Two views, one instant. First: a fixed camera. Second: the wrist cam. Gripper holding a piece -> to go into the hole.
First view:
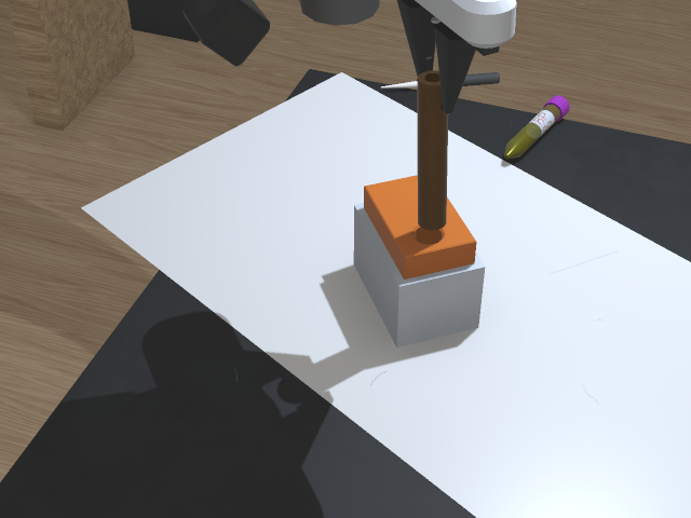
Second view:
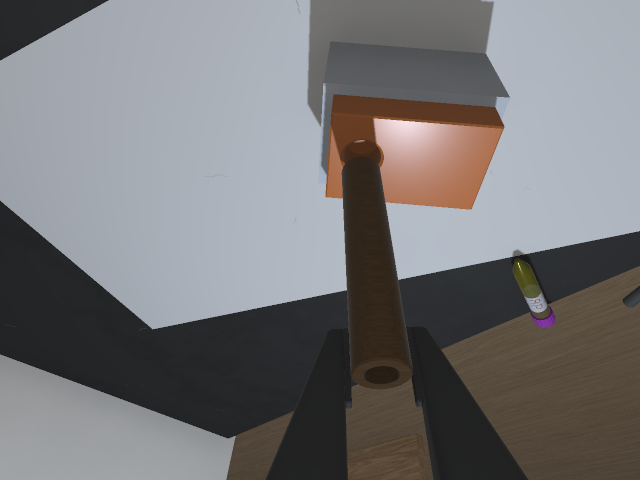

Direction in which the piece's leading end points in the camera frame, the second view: [0.01, -0.69, 0.72]
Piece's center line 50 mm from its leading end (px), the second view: [369, 251]
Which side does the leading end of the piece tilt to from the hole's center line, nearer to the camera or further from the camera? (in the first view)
Nearer
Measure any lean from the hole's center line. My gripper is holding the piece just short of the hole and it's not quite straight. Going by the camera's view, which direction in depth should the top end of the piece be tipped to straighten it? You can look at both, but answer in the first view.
Toward the camera
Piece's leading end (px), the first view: [432, 221]
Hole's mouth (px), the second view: [361, 158]
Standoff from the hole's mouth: 9 mm
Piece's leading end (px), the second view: [360, 173]
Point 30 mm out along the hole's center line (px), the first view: [430, 194]
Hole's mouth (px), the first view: [428, 233]
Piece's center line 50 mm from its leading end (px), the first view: [432, 152]
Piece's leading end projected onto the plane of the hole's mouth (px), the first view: [431, 233]
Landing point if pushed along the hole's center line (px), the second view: [361, 161]
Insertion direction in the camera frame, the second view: [0.08, -0.70, 0.71]
